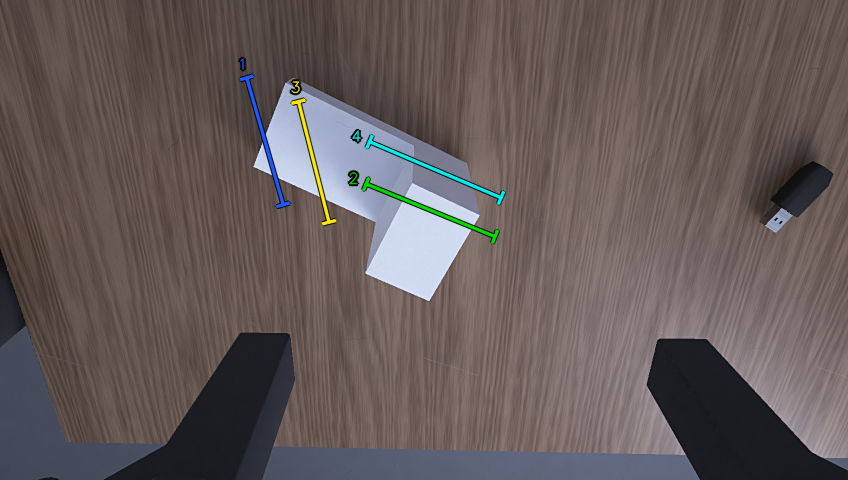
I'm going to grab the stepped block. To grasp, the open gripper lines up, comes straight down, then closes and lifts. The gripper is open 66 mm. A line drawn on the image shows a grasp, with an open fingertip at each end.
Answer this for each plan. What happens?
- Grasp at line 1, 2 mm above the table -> It slips out as the fingers close.
